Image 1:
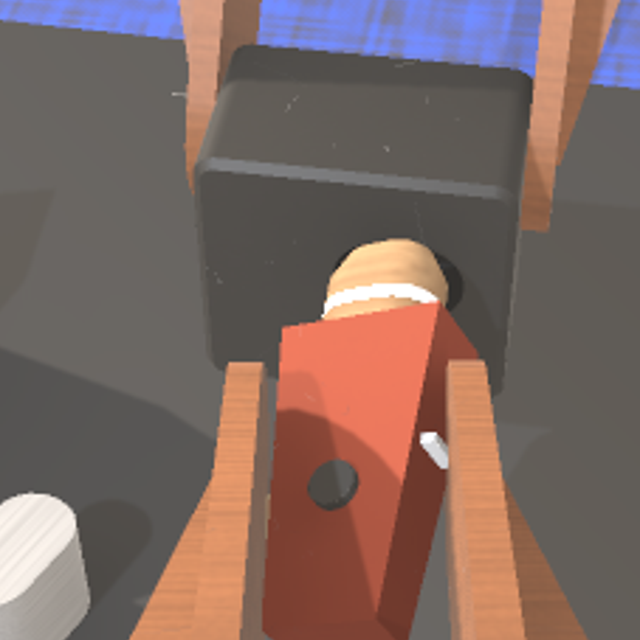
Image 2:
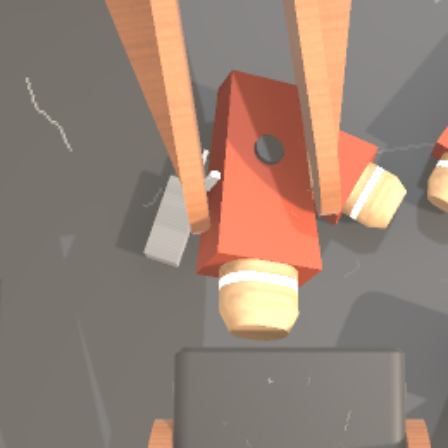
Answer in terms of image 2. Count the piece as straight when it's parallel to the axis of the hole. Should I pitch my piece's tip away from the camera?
Yes.
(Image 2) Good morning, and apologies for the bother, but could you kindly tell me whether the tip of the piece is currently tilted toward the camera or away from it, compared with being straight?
Toward
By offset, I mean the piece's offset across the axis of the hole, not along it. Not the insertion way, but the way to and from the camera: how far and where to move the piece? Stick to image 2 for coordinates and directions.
6.3 mm farther from the camera
